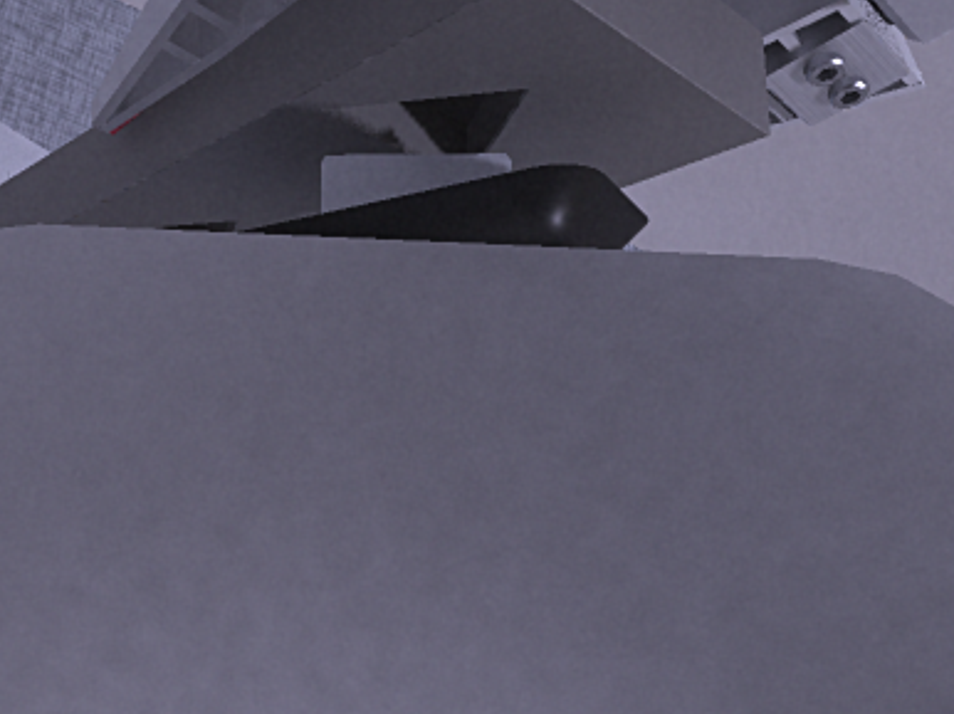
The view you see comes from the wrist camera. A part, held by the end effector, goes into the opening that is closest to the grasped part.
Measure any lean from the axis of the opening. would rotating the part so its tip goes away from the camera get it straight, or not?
yes

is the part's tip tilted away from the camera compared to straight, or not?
no

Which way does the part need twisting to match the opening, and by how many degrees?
Counterclockwise, 18°

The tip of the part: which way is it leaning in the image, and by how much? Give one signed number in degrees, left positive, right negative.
4°

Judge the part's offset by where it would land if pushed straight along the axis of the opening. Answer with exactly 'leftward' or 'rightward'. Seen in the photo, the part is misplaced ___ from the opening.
leftward

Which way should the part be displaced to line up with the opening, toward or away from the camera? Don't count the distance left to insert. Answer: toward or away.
toward
